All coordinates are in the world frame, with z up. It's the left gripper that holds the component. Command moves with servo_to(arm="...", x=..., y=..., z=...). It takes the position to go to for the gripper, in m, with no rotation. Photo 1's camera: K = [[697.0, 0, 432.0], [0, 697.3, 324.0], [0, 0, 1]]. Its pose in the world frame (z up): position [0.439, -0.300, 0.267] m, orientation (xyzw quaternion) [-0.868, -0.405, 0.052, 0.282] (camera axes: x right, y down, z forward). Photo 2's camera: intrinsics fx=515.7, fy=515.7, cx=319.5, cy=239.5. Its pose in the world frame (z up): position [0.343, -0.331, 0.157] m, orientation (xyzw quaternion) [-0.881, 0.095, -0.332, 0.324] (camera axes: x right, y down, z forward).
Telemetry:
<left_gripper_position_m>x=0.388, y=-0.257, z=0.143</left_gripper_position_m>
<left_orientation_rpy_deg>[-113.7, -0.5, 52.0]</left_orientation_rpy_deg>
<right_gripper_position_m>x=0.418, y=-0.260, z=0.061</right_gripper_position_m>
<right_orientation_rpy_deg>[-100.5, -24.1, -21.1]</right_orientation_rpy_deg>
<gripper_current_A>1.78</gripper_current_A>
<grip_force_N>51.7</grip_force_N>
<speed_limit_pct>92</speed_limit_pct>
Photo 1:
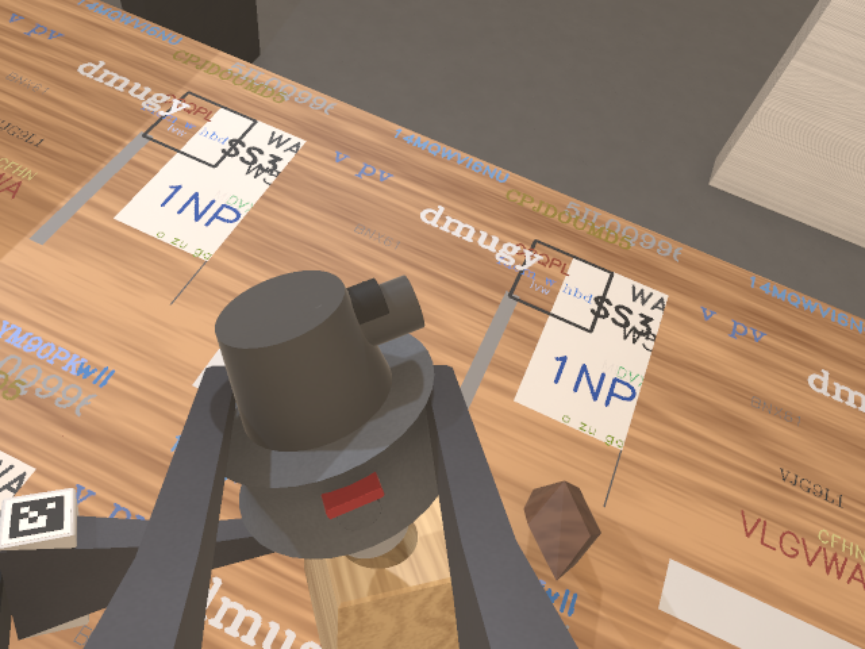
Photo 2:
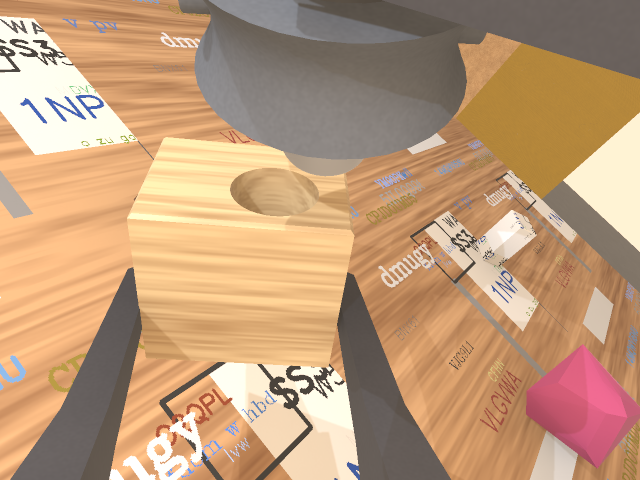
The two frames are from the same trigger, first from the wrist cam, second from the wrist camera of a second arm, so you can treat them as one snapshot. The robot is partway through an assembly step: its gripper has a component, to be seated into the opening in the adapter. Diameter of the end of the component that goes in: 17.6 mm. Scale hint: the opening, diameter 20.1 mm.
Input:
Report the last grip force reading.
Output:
51.7 N

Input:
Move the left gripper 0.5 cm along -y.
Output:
servo_to(arm="left", x=0.388, y=-0.262, z=0.143)
